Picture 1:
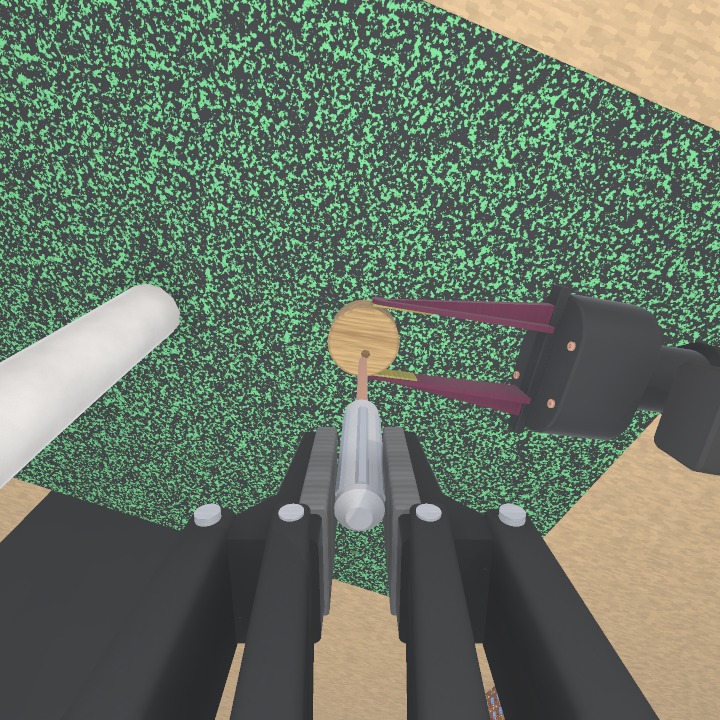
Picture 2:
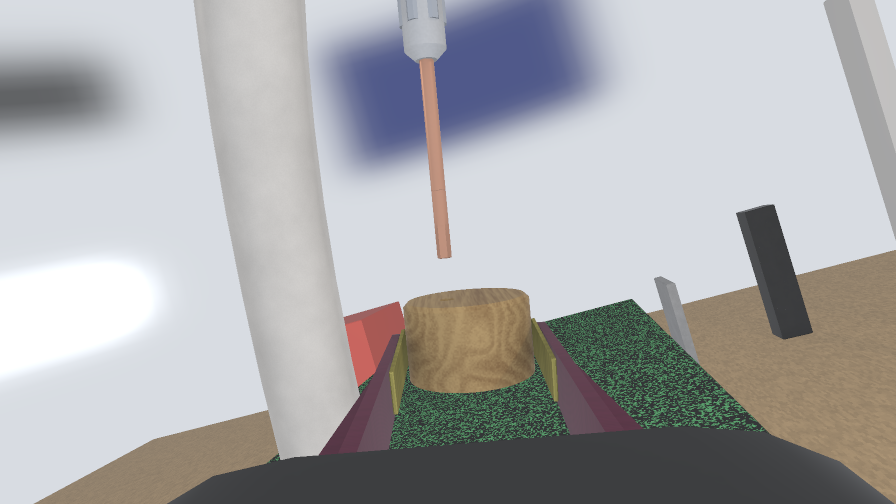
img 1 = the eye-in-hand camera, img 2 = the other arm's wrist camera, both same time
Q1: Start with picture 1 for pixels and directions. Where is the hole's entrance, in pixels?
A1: [365, 354]
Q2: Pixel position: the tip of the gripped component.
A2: [362, 360]
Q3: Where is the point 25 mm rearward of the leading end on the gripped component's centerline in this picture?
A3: [362, 378]
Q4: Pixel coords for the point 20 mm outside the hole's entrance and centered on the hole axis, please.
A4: [365, 366]
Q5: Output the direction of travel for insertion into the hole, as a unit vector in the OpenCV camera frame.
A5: [0.01, -0.32, 0.95]
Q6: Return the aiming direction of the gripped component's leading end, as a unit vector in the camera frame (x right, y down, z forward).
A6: [0.01, -0.32, 0.95]
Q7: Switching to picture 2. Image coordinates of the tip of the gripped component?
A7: [444, 258]
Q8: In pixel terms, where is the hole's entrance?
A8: [447, 299]
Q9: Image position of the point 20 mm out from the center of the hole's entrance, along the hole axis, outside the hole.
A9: [441, 232]
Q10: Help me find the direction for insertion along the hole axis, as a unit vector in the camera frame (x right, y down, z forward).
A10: [0.09, 0.99, 0.06]
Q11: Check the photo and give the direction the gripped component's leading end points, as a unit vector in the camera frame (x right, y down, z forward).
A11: [0.09, 0.99, 0.06]
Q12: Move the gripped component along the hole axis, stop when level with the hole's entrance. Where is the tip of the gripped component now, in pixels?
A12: [448, 298]
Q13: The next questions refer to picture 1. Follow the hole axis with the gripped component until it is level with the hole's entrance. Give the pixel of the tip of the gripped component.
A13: [363, 353]
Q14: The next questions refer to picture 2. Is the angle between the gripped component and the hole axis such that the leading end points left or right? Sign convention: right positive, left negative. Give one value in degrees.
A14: 0
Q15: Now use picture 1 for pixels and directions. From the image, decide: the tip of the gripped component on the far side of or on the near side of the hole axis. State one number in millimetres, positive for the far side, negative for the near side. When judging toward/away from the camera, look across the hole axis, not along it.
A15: -0.6
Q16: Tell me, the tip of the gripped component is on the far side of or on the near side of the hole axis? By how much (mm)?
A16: 0.6 mm to the near side
